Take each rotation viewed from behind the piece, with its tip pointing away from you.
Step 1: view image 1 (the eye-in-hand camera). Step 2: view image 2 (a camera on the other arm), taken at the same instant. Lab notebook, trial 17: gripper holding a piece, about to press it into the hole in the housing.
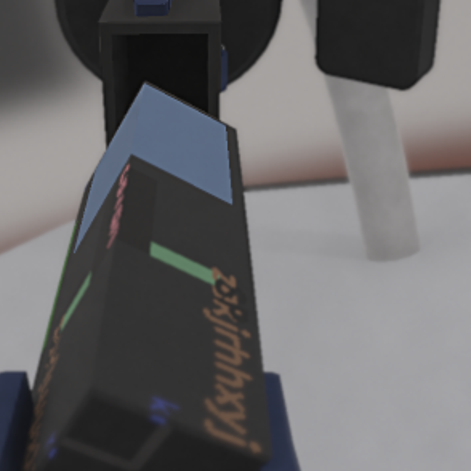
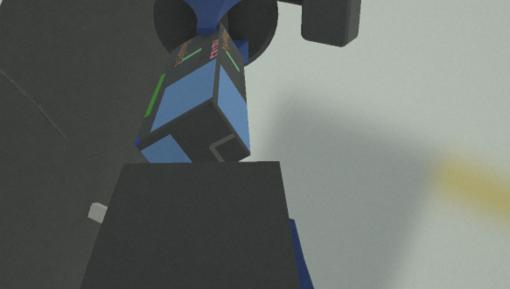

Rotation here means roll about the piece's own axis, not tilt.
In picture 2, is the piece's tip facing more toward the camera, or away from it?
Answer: toward
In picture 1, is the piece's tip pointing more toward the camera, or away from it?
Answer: away
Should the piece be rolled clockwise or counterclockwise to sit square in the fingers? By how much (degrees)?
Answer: counterclockwise, 30°
